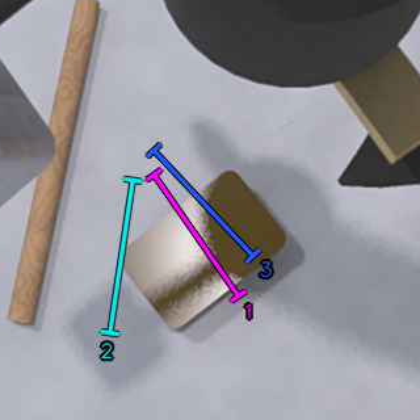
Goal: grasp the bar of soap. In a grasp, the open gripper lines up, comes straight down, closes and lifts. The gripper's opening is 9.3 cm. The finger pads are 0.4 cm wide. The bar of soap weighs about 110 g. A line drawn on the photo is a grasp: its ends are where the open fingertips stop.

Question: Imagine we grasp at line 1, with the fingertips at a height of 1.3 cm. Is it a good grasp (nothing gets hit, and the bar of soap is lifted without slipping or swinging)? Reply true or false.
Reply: true
